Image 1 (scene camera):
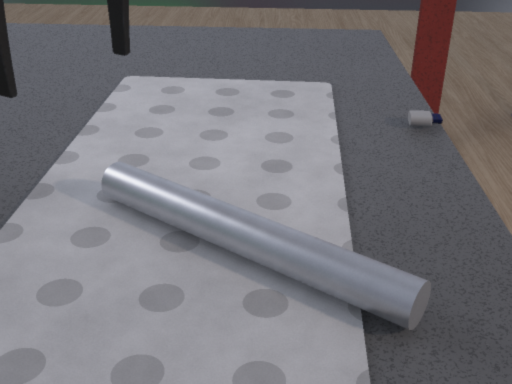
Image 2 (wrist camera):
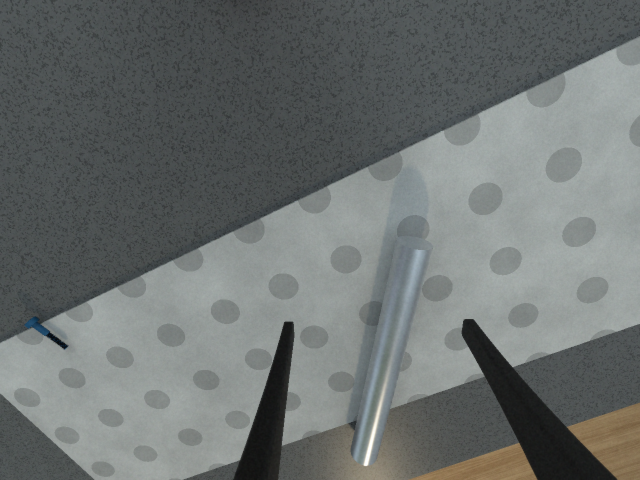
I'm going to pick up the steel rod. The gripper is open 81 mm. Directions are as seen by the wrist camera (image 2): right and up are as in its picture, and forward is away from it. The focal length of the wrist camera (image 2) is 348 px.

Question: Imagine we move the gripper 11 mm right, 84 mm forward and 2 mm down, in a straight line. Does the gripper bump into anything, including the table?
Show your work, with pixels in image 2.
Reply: Path of the gripper's tip: (377, 327) to (374, 301)
Height above the table: 96 mm to 19 mm
Nothing is in the way.
Answer: No

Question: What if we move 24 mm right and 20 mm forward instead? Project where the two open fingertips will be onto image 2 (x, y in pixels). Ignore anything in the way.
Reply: (341, 319) and (492, 317)

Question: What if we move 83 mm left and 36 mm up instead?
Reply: (123, 253) and (289, 250)

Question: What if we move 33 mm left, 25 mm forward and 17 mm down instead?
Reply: (238, 347) and (384, 346)

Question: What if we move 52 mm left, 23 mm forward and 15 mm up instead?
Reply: (203, 290) and (350, 288)

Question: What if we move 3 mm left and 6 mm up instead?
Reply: (288, 316) and (457, 313)

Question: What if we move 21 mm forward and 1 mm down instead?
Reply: (296, 321) and (445, 319)

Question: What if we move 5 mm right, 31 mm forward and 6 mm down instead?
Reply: (307, 325) and (449, 323)

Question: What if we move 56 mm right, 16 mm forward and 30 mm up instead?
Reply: (401, 265) and (556, 262)
